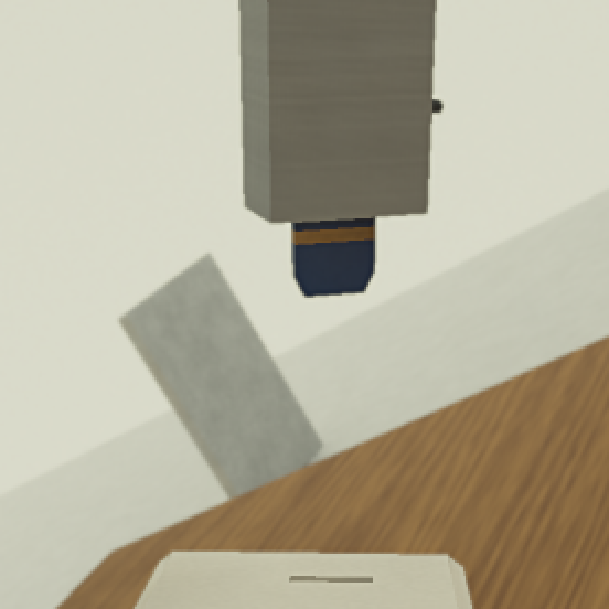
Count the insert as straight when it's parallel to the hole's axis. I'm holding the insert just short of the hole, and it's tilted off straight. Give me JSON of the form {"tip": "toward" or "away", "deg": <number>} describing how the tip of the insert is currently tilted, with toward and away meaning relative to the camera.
{"tip": "away", "deg": 8.0}
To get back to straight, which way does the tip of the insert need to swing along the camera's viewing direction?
Toward the camera
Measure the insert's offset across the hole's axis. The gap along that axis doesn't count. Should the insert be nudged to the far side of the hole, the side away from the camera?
No
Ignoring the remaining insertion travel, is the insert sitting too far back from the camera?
Yes.
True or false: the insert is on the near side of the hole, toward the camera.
False
